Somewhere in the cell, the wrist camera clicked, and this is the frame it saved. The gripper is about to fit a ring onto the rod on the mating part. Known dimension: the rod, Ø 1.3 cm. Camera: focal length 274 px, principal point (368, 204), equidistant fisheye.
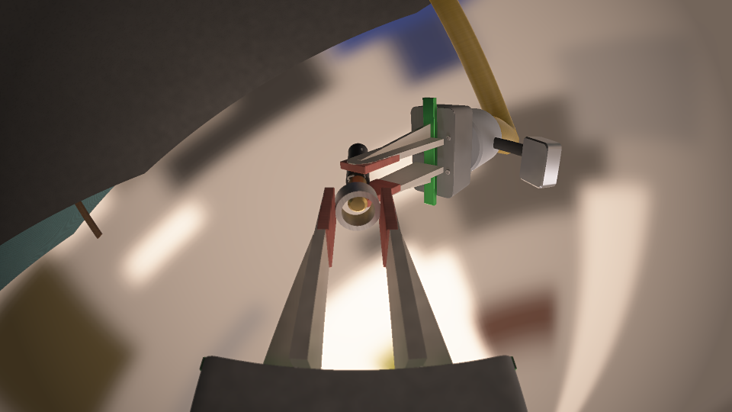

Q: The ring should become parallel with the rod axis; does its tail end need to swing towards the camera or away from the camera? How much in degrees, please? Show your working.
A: Leading end at (356, 201)
10 mm back along its center line: (357, 209)
If it were straight, that would be at (356, 210)
The difference has a component of 1.3 px towards the camera
At about 1.37 px/mm, that's 1.3 / 1.37 = 0.9 mm
Its tail end leans asin(0.9 / 10) = 5° that way, so its leading end points away from the camera
So: 5° away
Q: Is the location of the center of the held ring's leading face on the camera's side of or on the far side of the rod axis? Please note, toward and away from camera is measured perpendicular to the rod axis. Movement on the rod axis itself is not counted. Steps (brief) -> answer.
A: Leading end at (356, 201), rod at (357, 205)
Gap along the axis ≈ 4.1 mm
Pushed straight on, it lands at (356, 197)
Its miss has a component of 7.7 px towards the camera
Scale that way ≈ 1.3 px/mm
Offset = 7.7 / 1.3 = 5.9 mm
So: camera's side
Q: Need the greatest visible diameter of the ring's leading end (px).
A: 43
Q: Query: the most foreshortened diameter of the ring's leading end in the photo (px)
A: 37
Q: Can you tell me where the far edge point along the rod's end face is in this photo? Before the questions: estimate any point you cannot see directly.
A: (357, 211)
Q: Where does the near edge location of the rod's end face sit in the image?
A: (357, 199)
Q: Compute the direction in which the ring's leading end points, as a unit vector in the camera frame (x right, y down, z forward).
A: [-0.13, -0.48, 0.87]
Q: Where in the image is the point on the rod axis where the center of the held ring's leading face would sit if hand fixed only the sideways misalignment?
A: (357, 209)
